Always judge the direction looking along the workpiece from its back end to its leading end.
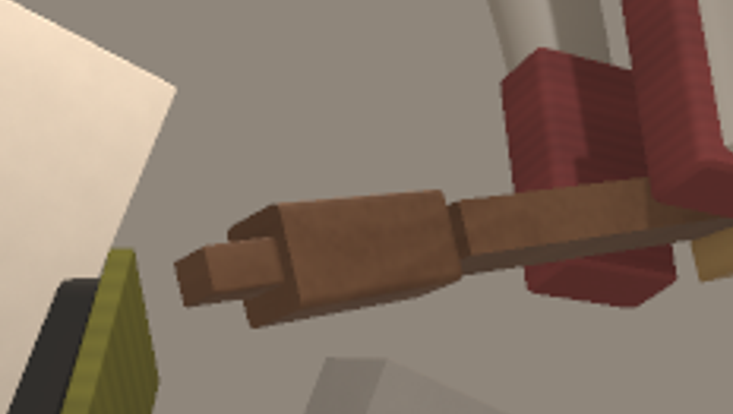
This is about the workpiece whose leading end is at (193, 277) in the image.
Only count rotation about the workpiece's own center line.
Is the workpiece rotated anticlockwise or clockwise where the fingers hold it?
Anticlockwise
